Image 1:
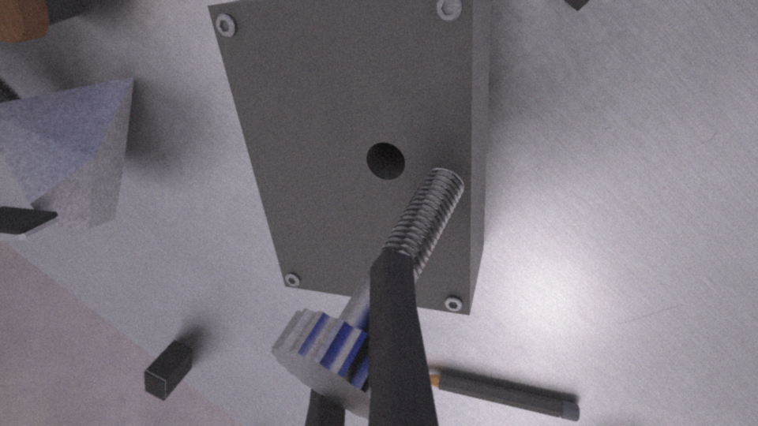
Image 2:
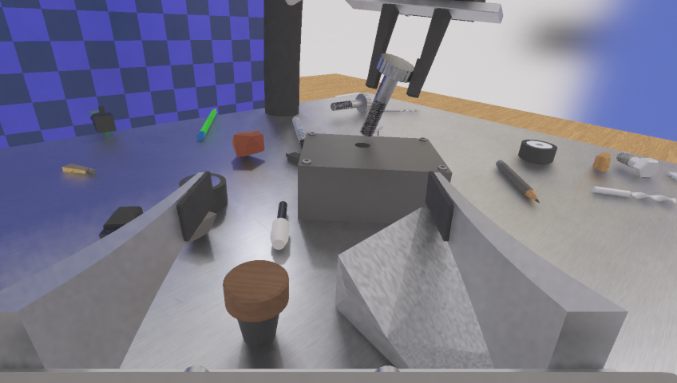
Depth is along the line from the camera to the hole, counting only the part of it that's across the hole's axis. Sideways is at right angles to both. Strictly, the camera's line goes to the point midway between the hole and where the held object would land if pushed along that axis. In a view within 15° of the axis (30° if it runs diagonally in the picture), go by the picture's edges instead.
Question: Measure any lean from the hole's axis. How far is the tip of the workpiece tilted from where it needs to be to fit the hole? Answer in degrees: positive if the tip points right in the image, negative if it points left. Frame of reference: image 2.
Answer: -18°
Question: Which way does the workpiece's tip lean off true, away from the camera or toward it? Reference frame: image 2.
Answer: Away
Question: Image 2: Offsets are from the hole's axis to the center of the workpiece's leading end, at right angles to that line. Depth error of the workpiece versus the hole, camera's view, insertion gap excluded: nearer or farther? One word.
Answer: farther
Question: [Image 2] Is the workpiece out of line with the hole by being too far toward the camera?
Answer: No
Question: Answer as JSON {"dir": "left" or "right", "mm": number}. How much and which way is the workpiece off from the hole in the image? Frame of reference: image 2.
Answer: {"dir": "right", "mm": 2}
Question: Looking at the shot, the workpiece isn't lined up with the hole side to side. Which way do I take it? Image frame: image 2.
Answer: Left
